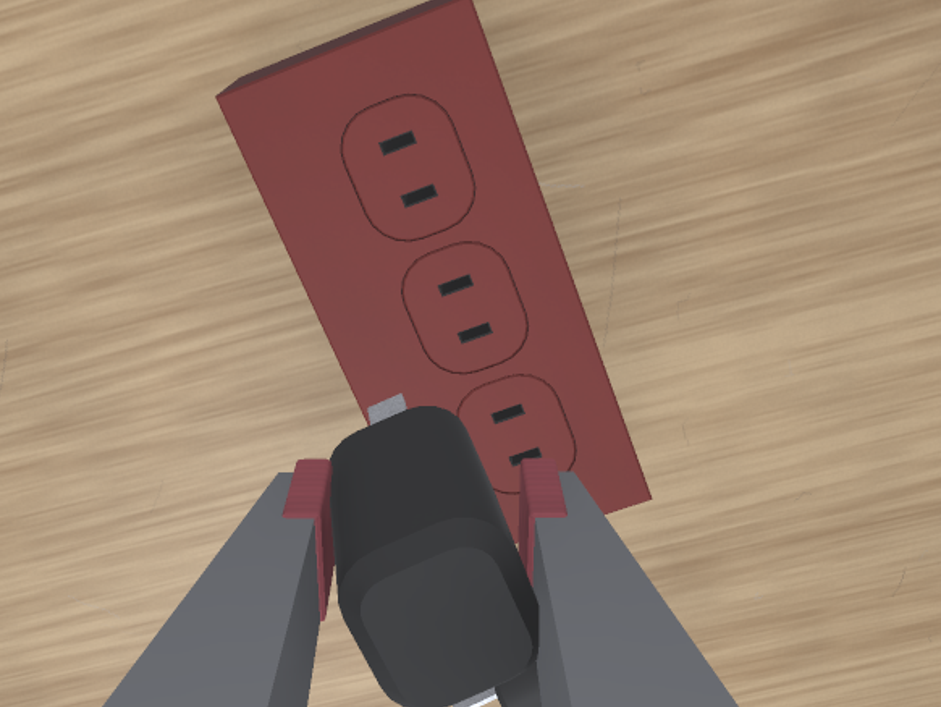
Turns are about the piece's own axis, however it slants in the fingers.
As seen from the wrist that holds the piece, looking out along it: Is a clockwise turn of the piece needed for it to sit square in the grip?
Yes
